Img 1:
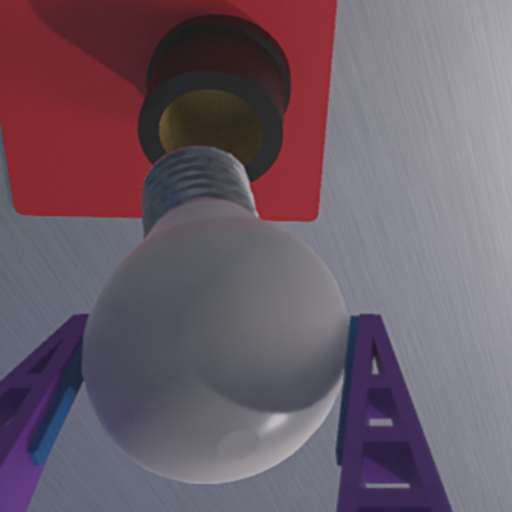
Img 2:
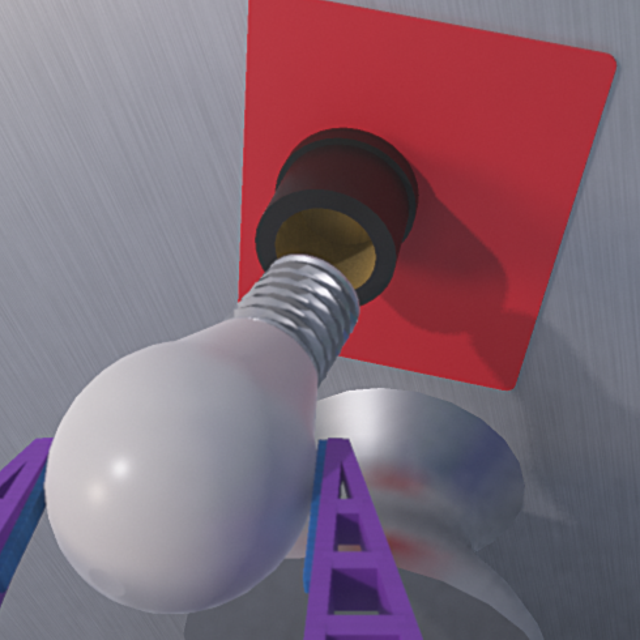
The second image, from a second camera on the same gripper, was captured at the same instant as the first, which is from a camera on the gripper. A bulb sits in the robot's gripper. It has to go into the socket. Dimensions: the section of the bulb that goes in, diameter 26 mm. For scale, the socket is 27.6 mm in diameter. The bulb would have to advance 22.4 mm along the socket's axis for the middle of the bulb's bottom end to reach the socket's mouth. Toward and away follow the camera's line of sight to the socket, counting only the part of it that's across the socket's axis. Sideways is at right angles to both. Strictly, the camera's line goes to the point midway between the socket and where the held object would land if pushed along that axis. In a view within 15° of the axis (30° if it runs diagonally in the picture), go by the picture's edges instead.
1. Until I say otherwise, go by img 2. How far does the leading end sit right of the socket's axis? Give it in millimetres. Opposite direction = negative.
1.3
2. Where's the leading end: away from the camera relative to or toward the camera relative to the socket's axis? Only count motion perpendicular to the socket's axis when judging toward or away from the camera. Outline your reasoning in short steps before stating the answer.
Img 2: leading end at (313, 296), socket at (324, 252)
Img 1: leading end at (195, 187), socket at (211, 133)
Let g be the gap along the axis, d the offset away from img 2's camera, and s the offset to the right in img 2
s ≈ 1.3 mm
In img 2 it looks 10.8 mm out along the axis: 0.58 g + 0.81 d = 10.8
In img 1 it looks 14.0 mm out along the axis: 0.52 g - 0.85 d - 0.06 s = 14.0
Solving: g = 22.5 mm, d = -2.8 mm
Answer: toward
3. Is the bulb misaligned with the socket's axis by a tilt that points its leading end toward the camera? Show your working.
If it were straight, the bulb would be seen about 39° from end-on
It's seen about 45° from end-on
Its rear end leans 45 - 39 = 6° away from the camera, so its leading end points toward the camera
Answer: yes
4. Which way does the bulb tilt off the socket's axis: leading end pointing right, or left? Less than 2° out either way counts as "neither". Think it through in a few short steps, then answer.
Leading end at (313, 296)
50 mm back along its center line: (203, 447)
If it were straight, that would be at (251, 452)
The difference has a component of 46.4 px left
At about 5.29 px/mm, that's 46.4 / 5.29 = 8.8 mm
Its rear end leans asin(8.8 / 50) = 10° that way, so its leading end points right
Answer: right
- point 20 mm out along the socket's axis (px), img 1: (204, 174)
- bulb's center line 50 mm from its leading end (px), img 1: (218, 322)
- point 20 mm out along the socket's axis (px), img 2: (307, 296)
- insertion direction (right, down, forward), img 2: [0.15, -0.54, 0.83]
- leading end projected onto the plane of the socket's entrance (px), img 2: (332, 246)
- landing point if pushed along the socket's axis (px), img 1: (204, 141)
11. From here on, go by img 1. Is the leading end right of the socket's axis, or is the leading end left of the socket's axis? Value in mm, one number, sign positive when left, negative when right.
1.5
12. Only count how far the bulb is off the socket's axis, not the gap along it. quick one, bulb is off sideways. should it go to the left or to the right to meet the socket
to the right
